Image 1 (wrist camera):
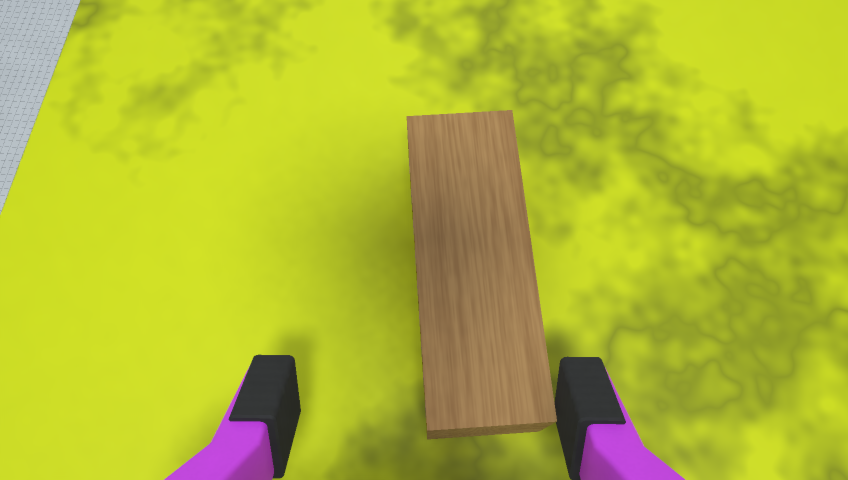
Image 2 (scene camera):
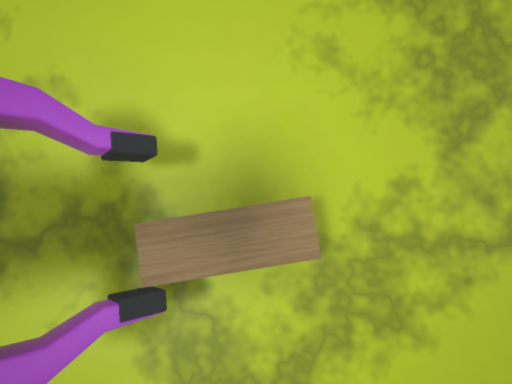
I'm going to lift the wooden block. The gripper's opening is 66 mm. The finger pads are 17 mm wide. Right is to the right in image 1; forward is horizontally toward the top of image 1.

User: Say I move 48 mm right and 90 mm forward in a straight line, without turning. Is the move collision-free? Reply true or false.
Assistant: false
